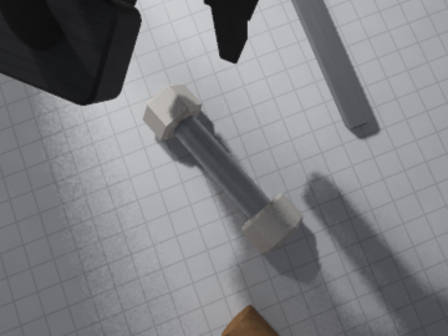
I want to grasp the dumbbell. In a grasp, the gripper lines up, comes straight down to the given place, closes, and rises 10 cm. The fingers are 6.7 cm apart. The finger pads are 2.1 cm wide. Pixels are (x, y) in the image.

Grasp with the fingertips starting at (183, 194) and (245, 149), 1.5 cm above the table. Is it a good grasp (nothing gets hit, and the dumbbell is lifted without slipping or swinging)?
Yes.
